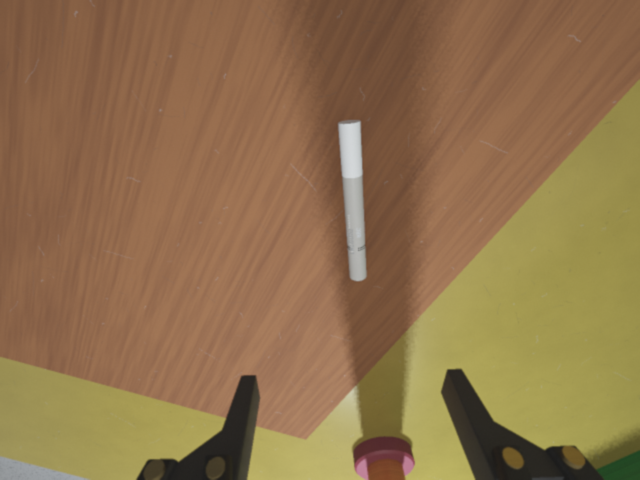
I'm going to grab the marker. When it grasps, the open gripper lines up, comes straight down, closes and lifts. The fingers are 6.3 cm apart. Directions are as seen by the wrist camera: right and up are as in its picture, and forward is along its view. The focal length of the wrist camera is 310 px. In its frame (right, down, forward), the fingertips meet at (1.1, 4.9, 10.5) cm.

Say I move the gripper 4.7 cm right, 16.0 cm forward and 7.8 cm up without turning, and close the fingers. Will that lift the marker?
No

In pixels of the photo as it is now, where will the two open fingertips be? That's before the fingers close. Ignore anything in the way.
(350, 207) and (424, 205)
